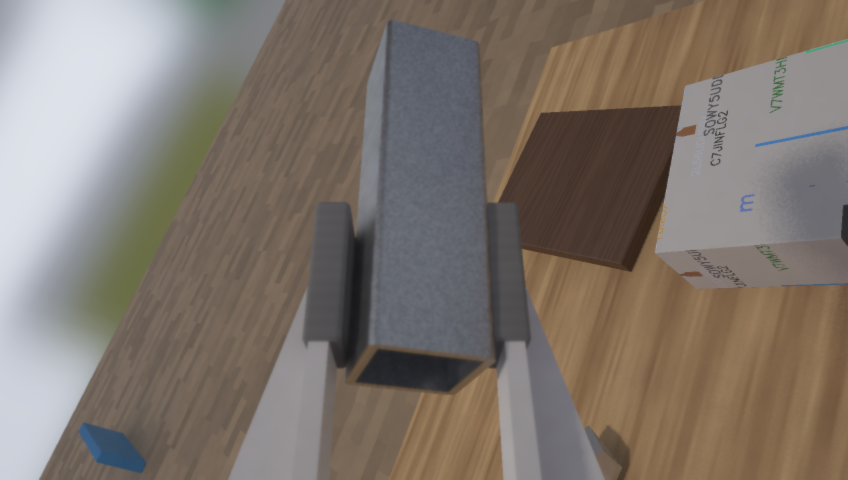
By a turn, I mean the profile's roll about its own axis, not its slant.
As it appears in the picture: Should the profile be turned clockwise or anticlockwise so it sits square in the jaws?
anticlockwise

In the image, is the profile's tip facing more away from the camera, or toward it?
away

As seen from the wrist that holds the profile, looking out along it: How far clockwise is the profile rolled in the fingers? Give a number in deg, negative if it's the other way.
17
